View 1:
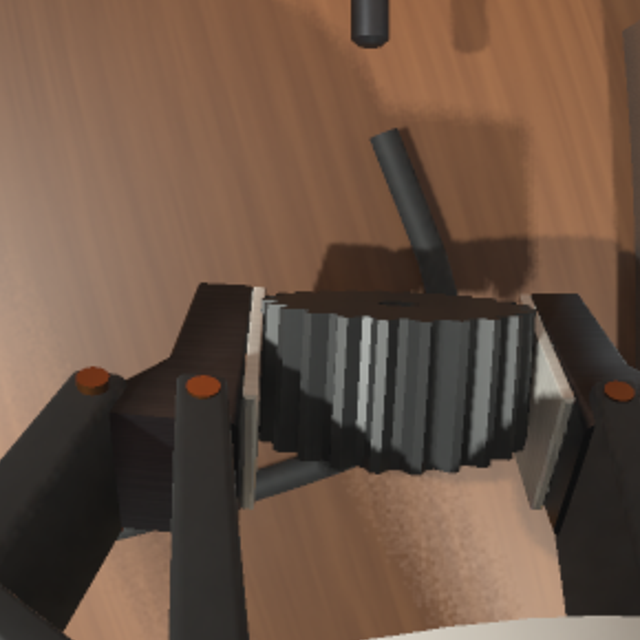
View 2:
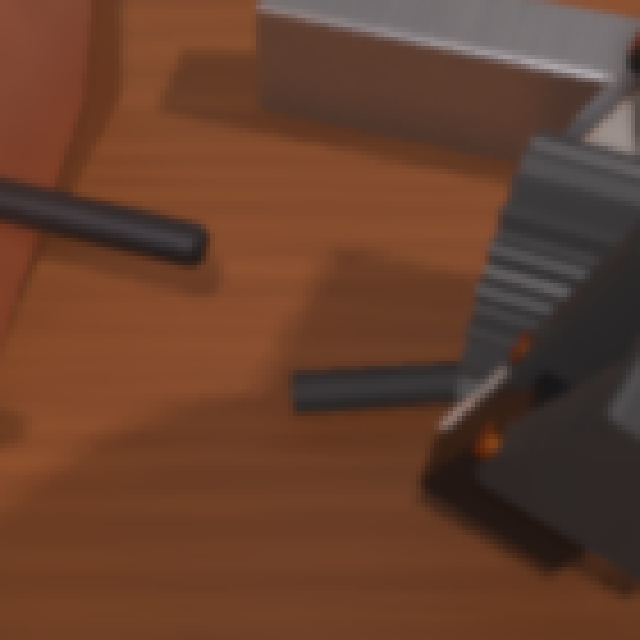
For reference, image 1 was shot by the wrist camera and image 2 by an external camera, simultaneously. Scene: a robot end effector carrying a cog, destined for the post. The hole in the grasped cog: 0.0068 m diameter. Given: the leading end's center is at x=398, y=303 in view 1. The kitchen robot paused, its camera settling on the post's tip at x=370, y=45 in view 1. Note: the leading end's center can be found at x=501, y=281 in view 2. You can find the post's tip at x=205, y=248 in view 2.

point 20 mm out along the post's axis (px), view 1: x=371, y=164
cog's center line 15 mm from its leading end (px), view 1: x=393, y=394
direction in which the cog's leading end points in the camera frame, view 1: [0.05, -0.99, 0.12]
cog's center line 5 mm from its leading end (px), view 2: x=535, y=290
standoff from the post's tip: 42.9 mm
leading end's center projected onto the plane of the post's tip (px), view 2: x=214, y=213
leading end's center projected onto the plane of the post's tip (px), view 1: x=397, y=42
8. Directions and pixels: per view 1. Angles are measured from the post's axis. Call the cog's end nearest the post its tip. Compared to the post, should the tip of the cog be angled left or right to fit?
Left.
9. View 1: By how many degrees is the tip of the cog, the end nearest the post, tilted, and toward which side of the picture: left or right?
2° to the right
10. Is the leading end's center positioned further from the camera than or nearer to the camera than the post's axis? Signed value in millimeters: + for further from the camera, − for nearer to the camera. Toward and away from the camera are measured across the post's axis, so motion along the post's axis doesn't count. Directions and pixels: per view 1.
-2.4
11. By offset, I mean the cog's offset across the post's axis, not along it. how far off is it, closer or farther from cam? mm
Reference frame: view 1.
closer, 2.4 mm
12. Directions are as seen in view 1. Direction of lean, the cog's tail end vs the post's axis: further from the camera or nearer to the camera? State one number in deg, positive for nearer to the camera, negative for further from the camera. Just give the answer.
-1
